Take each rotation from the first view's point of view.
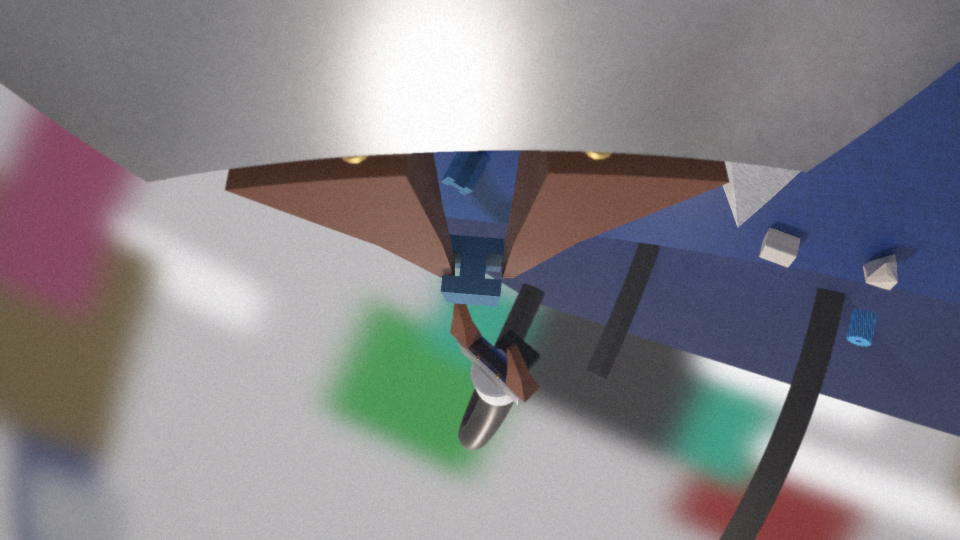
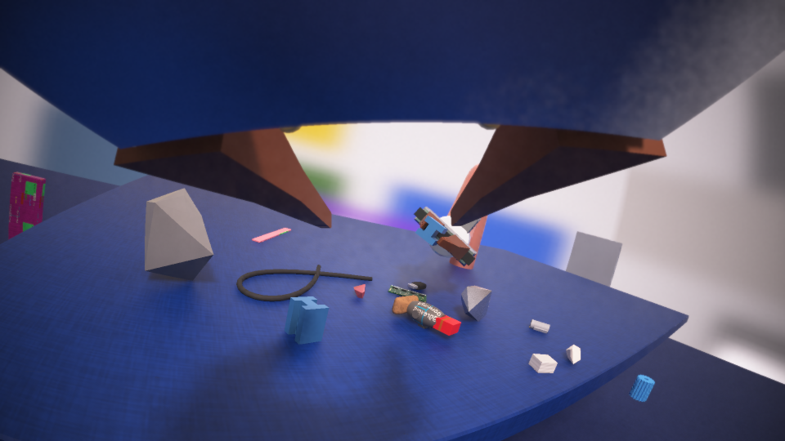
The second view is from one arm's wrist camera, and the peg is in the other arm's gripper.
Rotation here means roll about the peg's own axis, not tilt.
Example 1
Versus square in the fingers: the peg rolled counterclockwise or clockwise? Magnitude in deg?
6 degrees clockwise
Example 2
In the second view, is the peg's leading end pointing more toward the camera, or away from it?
toward
